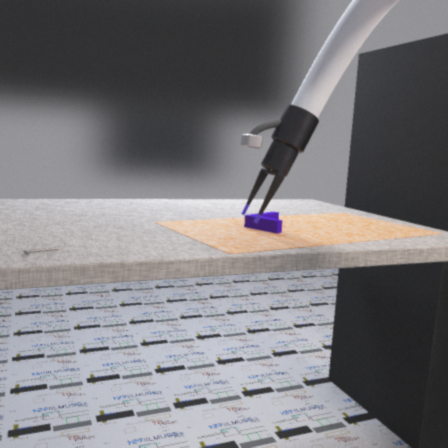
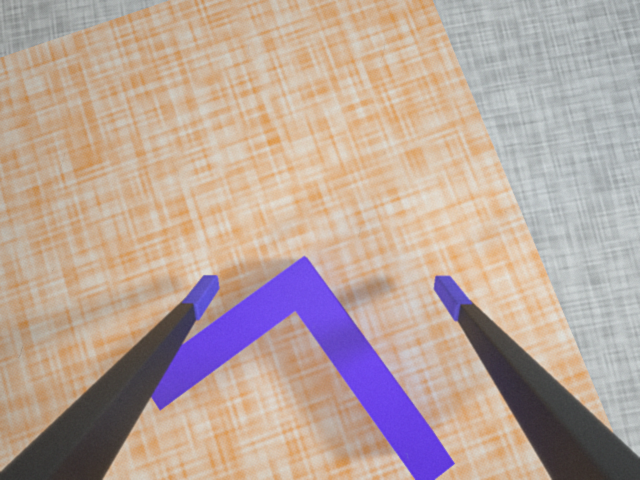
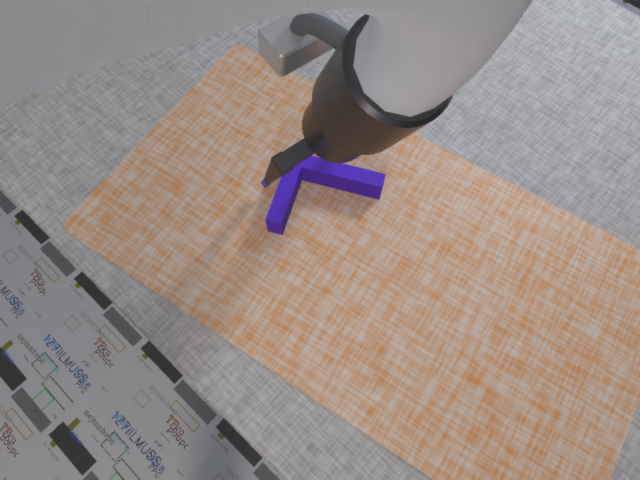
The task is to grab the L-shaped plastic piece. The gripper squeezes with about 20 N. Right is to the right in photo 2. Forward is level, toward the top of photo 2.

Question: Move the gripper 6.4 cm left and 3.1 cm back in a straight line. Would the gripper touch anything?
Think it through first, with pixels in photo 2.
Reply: Path of the gripper's tip: (325, 282) to (172, 356)
Height above the table: 1.6 cm to 1.6 cm
After 3.4 cm, a finger hits the L-shaped plastic piece at (364, 339).
Answer: Yes
